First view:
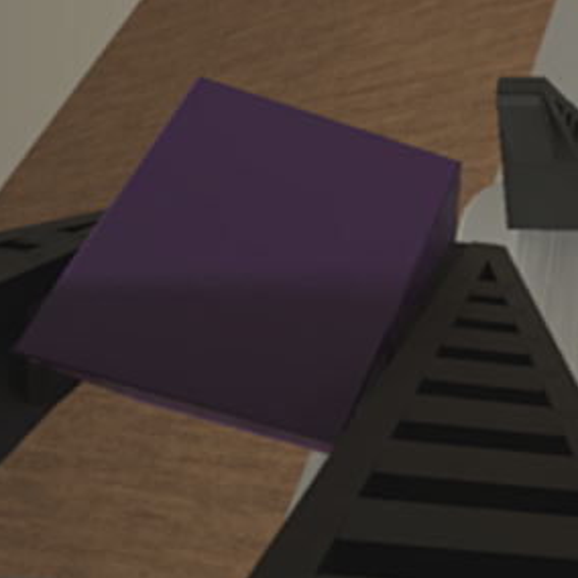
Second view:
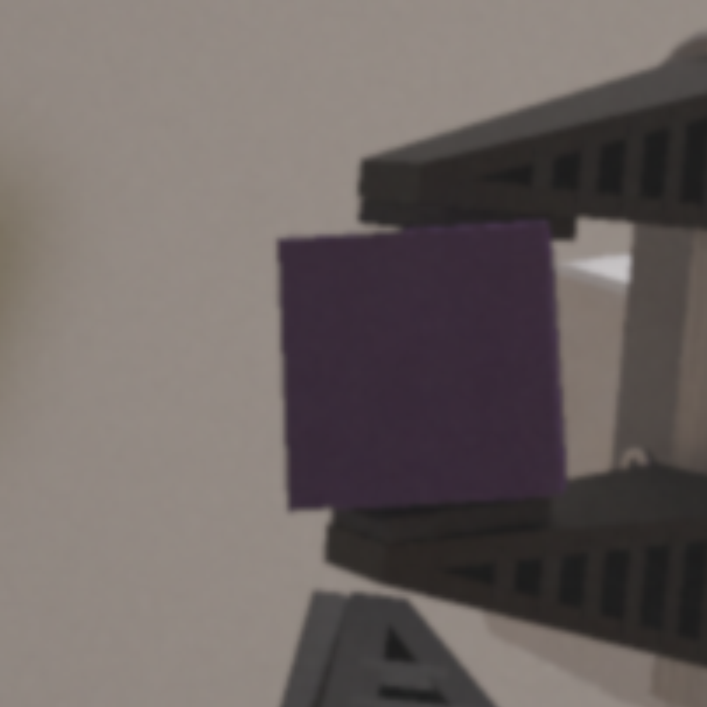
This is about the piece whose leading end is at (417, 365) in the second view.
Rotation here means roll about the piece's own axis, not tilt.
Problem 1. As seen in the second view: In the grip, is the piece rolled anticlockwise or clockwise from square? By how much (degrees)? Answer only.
anticlockwise, 9°

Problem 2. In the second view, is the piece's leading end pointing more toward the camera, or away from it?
toward

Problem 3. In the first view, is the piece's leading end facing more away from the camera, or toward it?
away

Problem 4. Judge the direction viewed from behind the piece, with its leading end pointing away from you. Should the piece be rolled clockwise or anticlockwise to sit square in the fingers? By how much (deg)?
anticlockwise, 9°

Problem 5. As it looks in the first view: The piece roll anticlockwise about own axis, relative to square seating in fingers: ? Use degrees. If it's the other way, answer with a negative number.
-9

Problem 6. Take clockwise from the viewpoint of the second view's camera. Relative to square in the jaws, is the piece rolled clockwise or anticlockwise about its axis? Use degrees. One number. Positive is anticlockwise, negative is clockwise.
9
